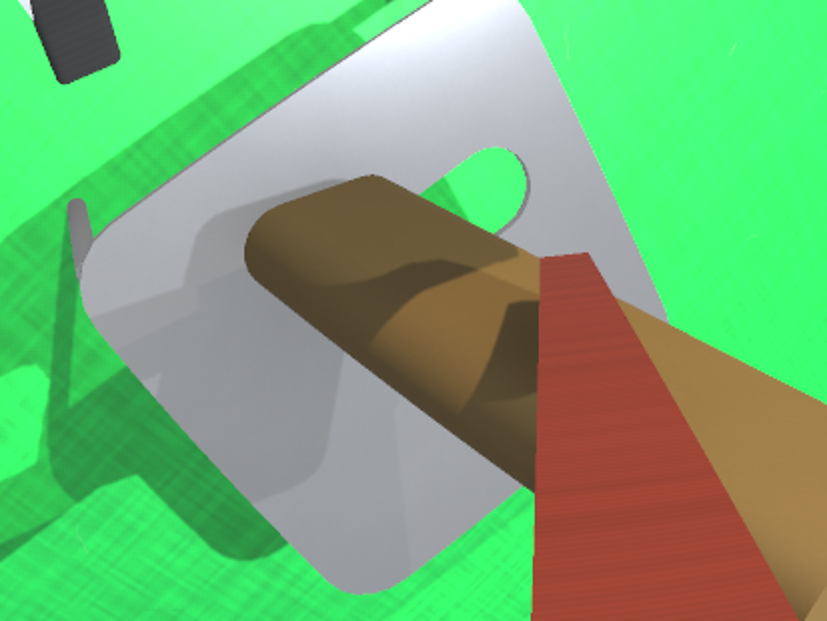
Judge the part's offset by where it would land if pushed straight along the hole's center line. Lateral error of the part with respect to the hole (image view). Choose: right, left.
Left

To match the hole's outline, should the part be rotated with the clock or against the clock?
against

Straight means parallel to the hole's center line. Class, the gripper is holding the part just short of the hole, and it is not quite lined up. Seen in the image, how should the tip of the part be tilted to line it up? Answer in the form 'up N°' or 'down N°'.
down 8°

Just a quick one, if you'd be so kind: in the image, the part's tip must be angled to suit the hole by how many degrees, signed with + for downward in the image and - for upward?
+8°

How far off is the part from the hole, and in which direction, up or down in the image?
5 mm up

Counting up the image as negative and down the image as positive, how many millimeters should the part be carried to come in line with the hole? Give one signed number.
+5 mm

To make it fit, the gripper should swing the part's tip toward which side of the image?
Right
